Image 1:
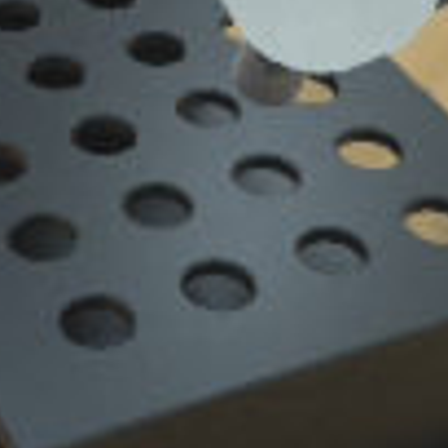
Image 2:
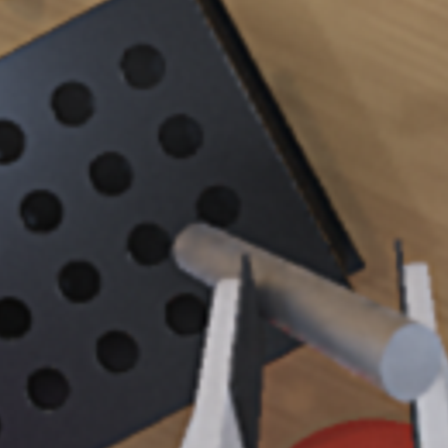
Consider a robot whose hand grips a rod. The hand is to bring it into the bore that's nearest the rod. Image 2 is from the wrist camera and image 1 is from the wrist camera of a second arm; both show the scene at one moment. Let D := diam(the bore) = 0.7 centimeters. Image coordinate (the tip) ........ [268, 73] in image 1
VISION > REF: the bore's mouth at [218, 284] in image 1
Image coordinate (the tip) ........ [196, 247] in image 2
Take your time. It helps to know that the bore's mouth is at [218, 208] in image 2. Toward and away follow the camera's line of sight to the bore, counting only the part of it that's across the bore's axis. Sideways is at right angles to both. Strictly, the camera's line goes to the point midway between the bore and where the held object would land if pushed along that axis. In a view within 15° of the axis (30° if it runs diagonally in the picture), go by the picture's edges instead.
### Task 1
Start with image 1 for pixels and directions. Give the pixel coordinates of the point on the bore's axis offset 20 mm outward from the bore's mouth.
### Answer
[237, 115]
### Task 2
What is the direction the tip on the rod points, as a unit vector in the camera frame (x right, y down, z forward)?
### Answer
[-0.08, 0.39, 0.92]
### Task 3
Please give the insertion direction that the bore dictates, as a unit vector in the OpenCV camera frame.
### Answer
[-0.04, 0.83, 0.55]
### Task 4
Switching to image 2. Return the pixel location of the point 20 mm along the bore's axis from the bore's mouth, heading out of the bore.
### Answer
[193, 249]
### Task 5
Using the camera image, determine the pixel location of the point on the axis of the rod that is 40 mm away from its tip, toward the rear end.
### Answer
[356, 332]
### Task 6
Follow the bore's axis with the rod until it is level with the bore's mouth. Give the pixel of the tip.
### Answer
[228, 194]
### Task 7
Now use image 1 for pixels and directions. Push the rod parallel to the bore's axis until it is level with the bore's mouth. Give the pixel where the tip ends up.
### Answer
[241, 297]
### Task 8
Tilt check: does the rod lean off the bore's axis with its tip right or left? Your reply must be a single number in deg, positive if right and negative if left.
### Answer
-8
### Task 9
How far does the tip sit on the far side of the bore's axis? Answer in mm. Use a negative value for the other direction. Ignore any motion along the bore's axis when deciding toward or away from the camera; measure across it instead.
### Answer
-1.4
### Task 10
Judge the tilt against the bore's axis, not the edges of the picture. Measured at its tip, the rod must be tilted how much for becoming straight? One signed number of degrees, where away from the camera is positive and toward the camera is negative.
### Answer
-32°
